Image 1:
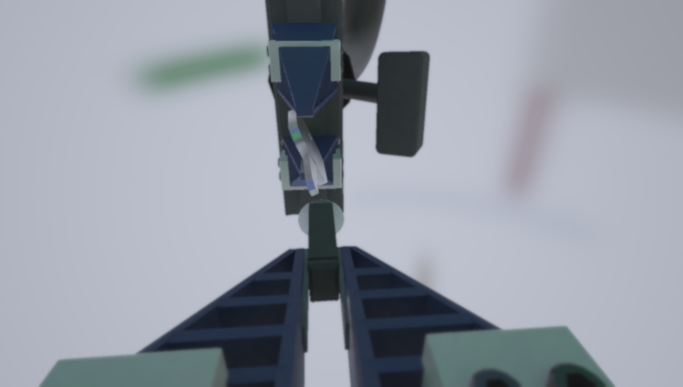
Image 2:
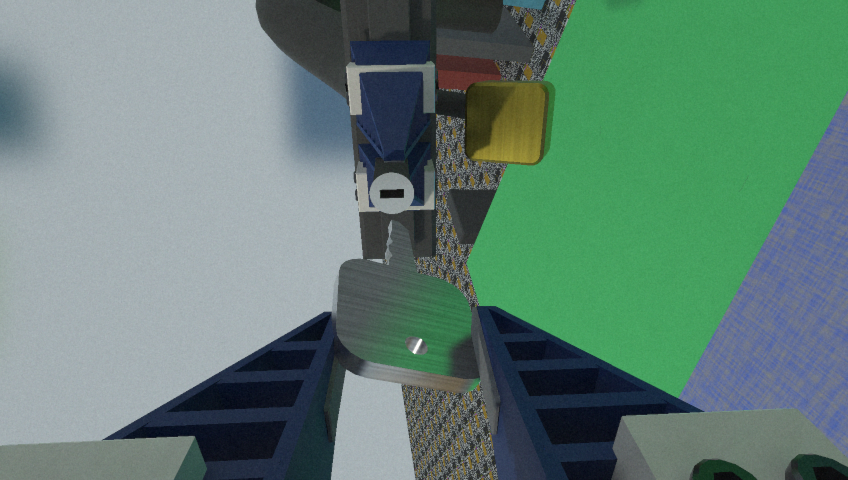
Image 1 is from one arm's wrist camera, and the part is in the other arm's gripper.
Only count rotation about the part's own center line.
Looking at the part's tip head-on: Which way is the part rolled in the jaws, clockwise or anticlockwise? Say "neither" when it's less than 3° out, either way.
Anticlockwise

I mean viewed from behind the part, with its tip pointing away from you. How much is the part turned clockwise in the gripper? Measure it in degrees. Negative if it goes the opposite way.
23

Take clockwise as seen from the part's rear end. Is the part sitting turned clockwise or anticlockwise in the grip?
Clockwise
